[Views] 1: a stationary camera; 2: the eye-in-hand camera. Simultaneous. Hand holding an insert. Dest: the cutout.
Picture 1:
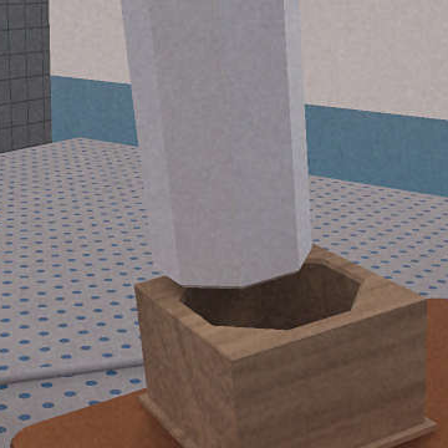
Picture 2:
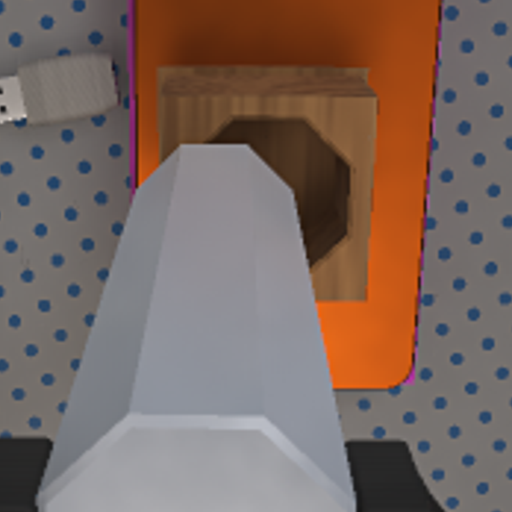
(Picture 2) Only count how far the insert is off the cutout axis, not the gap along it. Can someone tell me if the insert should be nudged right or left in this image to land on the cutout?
It should be nudged right.
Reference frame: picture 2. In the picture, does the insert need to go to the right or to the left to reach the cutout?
It needs to go to the right.
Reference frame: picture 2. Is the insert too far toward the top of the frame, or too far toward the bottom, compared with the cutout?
Too far toward the bottom
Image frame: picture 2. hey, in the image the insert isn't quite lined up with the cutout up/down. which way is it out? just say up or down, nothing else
down
